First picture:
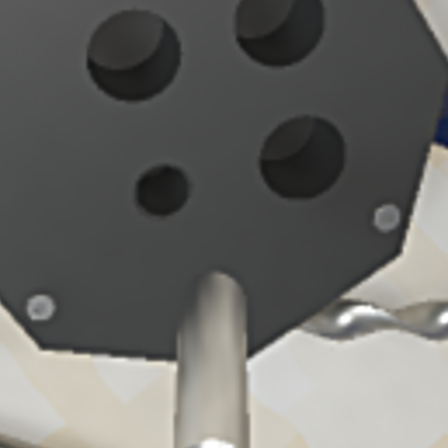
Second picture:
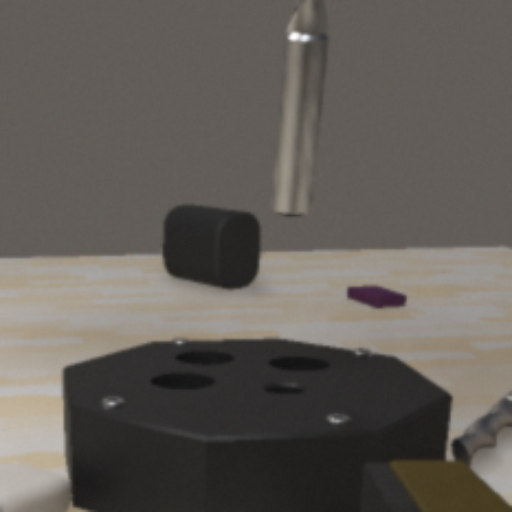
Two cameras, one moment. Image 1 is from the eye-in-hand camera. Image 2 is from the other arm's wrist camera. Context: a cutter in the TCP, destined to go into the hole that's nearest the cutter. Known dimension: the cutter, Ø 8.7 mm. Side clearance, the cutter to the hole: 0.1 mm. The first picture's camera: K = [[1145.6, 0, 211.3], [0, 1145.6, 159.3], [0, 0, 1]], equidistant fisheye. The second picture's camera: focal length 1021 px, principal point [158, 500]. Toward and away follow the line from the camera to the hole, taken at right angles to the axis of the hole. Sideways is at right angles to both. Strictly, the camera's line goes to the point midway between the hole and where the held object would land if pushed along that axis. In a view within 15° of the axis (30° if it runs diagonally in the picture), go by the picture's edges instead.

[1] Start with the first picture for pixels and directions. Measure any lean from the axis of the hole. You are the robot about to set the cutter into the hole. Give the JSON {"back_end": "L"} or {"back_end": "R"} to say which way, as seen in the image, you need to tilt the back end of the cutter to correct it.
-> {"back_end": "R"}
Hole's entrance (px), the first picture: [164, 193]
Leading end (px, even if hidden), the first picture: [211, 296]
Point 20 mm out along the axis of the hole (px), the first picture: [184, 242]
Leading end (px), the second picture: [291, 211]
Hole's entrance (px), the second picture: [285, 388]
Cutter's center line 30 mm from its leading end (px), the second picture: [304, 63]
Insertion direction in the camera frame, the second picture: [0.00, 0.93, 0.37]
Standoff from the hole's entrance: 39.4 mm
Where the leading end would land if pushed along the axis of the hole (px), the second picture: [282, 387]
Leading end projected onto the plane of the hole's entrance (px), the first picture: [166, 189]
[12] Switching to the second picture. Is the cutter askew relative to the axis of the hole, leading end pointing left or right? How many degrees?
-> Left, 2 deg
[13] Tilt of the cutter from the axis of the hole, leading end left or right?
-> Left
